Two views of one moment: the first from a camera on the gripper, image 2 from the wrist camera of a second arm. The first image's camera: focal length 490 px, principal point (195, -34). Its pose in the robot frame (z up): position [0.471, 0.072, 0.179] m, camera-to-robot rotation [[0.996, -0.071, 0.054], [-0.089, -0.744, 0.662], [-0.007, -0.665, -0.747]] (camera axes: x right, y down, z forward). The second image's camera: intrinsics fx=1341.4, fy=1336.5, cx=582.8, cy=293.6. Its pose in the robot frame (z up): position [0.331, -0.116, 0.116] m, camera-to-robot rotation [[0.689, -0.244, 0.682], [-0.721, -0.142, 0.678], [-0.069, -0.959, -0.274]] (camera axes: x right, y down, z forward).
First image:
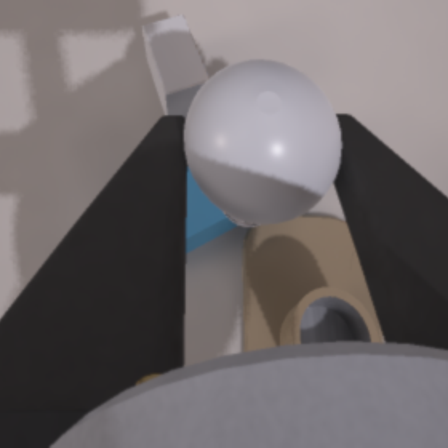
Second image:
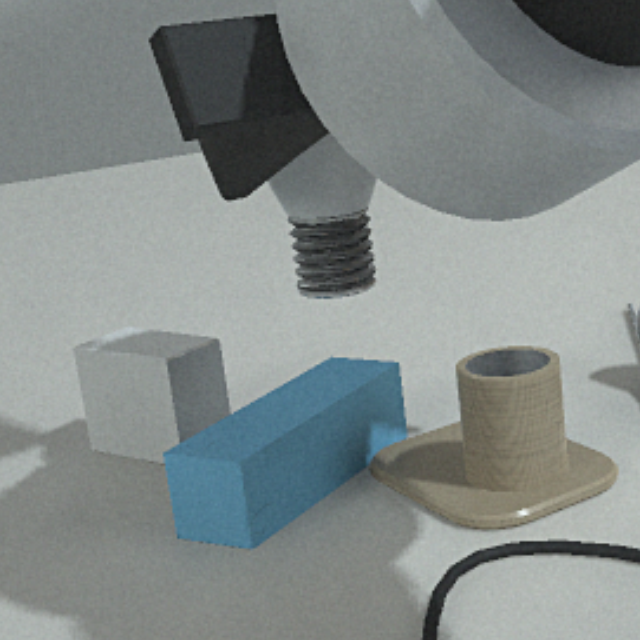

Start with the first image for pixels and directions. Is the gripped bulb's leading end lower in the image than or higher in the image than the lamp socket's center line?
Higher
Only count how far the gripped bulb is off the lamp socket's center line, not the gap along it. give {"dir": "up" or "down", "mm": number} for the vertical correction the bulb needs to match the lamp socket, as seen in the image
{"dir": "down", "mm": 29.1}
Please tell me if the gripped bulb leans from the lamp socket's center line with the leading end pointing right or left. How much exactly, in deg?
0.0°
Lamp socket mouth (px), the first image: (335, 338)
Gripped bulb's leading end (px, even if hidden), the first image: (248, 193)
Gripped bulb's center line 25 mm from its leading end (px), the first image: (256, 158)
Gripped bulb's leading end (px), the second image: (337, 288)
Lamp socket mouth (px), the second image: (507, 362)
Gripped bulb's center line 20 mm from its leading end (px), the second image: (326, 194)
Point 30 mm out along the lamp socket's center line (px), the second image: (495, 221)
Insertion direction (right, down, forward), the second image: [0.07, 0.96, 0.27]
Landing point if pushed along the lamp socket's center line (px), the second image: (346, 360)
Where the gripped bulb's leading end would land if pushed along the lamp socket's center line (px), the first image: (243, 211)
